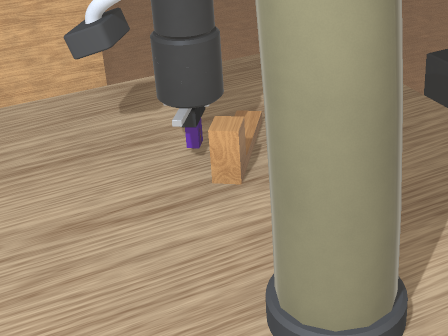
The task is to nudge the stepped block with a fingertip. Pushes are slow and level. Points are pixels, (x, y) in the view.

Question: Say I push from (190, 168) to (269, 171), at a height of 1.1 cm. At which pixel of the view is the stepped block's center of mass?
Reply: (234, 144)

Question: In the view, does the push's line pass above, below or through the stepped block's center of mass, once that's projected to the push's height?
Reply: Below it

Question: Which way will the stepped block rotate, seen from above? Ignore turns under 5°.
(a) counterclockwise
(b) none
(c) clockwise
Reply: a
